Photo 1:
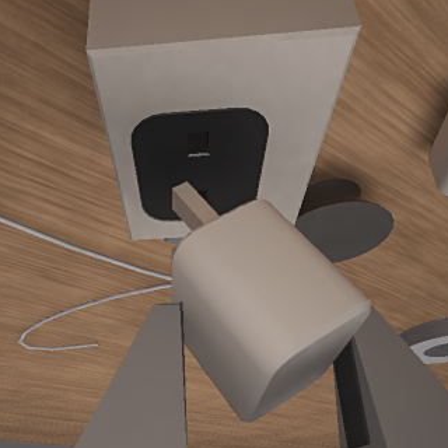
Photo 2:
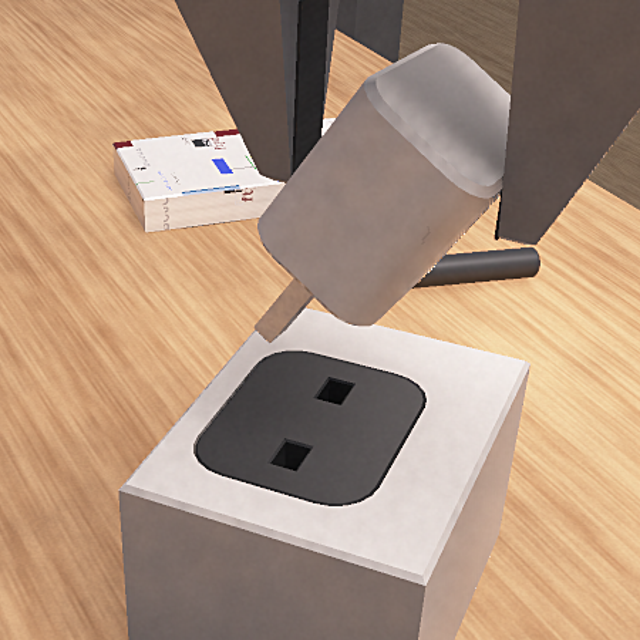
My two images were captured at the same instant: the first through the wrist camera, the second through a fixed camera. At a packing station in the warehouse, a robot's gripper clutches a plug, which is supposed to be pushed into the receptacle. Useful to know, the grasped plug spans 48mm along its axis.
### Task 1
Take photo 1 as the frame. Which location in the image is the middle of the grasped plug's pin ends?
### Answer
(177, 225)
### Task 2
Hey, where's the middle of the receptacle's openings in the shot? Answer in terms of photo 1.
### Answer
(198, 174)
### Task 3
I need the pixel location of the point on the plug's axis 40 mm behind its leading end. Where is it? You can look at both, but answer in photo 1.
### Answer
(278, 344)
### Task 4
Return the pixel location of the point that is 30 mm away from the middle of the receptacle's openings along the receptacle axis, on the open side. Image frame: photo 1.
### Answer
(203, 267)
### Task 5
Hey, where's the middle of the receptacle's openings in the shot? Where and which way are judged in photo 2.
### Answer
(313, 421)
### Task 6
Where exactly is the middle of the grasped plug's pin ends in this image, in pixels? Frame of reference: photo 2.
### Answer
(296, 307)
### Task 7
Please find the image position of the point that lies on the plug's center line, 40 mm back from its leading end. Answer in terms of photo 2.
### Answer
(433, 147)
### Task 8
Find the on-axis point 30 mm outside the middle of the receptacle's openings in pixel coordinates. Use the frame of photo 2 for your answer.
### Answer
(321, 280)
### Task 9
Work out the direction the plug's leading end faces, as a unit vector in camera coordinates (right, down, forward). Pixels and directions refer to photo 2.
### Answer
[-0.52, 0.57, 0.63]
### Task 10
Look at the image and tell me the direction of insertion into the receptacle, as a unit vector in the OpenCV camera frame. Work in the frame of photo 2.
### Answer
[-0.02, 0.80, 0.60]
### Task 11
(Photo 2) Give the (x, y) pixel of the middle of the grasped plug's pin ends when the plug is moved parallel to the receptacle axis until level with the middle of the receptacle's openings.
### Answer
(292, 399)
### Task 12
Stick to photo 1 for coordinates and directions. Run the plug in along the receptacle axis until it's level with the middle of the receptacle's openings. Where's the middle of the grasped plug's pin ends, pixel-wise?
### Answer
(175, 163)
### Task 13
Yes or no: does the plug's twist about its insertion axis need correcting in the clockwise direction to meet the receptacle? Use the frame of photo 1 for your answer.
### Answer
No
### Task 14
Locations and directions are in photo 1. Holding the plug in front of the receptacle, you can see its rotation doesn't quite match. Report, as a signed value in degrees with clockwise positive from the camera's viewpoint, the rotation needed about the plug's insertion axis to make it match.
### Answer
-5 degrees
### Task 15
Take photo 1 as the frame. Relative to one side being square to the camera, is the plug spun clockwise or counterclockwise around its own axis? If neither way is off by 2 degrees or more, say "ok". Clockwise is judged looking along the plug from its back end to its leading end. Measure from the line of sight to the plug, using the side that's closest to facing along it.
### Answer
Clockwise
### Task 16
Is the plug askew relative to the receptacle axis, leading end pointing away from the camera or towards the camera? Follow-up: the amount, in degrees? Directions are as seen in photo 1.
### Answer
Away, 4 degrees
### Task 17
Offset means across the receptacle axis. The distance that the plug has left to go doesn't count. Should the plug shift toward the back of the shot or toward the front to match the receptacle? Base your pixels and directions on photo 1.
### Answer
Toward the back
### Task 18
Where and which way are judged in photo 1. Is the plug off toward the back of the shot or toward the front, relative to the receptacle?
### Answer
Toward the front
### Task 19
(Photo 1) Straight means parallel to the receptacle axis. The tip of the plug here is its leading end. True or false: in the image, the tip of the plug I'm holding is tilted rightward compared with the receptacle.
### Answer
False
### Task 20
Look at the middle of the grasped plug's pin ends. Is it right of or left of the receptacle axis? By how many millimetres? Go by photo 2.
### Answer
Left, 4 mm
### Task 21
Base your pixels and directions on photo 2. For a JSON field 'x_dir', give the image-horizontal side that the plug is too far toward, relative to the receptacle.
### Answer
left
